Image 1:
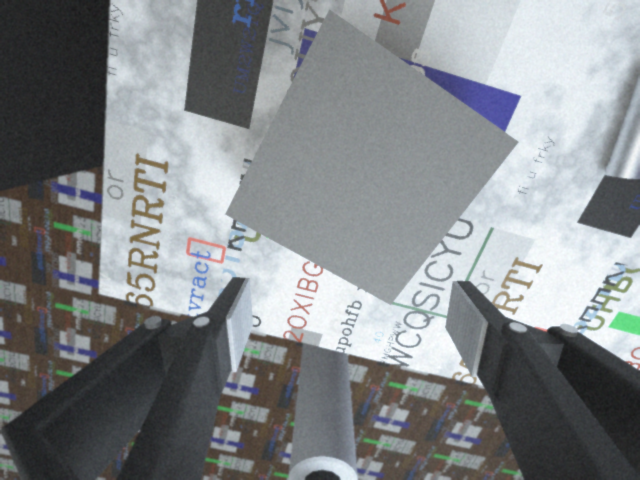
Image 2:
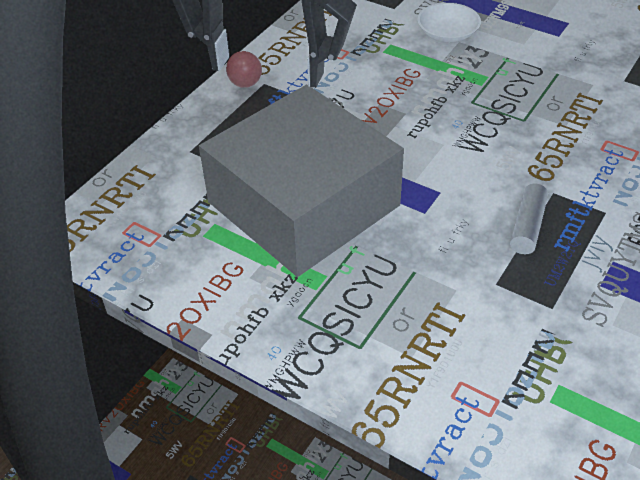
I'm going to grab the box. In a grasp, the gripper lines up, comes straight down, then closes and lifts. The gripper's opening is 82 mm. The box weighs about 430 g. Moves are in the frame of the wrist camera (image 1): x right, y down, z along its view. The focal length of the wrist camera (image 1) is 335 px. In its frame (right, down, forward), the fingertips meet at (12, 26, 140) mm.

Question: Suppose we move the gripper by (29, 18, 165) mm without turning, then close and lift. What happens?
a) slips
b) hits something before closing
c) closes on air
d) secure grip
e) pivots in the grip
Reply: a
